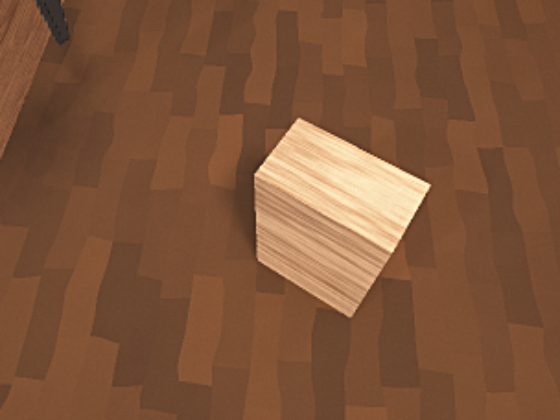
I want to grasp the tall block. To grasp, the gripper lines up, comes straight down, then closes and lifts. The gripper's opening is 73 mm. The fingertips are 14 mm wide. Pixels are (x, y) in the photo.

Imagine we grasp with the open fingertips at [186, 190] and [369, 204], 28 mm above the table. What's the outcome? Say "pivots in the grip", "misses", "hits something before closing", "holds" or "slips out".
slips out
